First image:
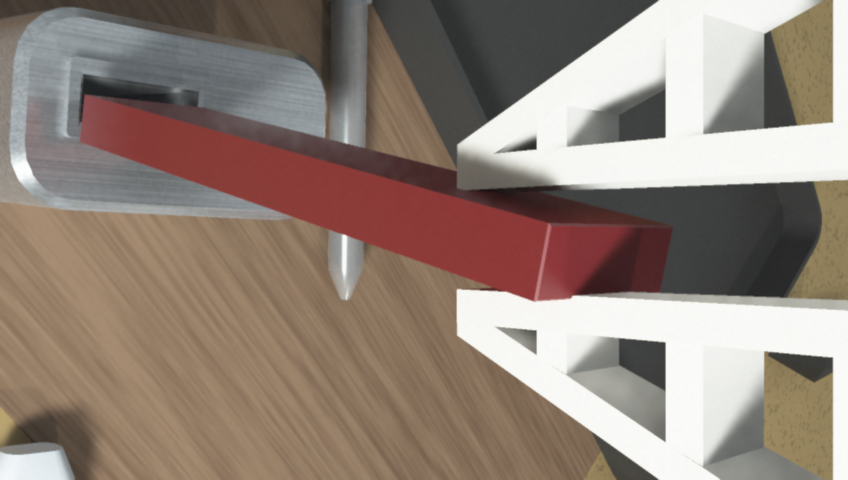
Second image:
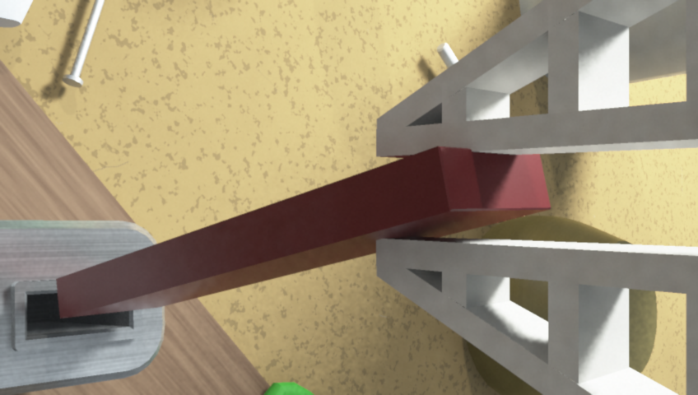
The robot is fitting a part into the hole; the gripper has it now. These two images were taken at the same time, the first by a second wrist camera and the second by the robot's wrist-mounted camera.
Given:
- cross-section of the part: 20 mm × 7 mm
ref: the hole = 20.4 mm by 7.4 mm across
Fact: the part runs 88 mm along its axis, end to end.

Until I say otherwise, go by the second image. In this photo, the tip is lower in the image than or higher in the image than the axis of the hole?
higher
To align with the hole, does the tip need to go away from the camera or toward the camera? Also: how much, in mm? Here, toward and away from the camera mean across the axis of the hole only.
3 mm toward
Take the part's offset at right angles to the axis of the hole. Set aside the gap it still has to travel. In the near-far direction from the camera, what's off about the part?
It's too far from the camera.
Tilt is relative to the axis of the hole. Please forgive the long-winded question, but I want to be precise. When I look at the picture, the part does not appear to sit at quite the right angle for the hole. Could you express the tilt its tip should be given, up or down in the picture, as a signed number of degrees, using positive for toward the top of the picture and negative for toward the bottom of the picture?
+9°
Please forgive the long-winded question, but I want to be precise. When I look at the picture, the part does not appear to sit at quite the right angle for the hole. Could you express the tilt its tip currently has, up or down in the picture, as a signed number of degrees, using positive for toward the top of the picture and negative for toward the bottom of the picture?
-9°
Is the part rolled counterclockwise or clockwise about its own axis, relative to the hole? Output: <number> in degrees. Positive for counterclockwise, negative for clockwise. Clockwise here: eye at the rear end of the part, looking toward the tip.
1
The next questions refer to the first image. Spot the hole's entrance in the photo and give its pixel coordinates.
[144, 106]
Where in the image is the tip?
[143, 123]
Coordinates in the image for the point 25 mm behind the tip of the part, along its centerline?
[234, 150]
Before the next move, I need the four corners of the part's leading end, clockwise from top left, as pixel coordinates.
[84, 94], [202, 107], [197, 150], [79, 141]
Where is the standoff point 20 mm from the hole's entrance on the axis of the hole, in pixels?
[214, 104]
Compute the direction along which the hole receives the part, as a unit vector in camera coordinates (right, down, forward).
[-0.71, -0.08, 0.70]
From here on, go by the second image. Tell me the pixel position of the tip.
[109, 293]
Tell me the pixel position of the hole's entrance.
[81, 311]
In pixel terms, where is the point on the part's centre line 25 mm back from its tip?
[185, 271]
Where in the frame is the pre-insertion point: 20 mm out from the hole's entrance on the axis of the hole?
[139, 313]
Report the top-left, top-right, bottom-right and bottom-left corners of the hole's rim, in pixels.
[28, 294], [130, 288], [130, 326], [28, 336]
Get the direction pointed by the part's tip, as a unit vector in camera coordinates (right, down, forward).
[-0.70, 0.23, 0.68]
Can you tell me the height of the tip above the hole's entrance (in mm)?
5
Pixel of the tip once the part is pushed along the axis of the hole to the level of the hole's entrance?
[95, 293]
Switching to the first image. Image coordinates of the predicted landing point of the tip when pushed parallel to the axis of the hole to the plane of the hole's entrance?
[127, 123]
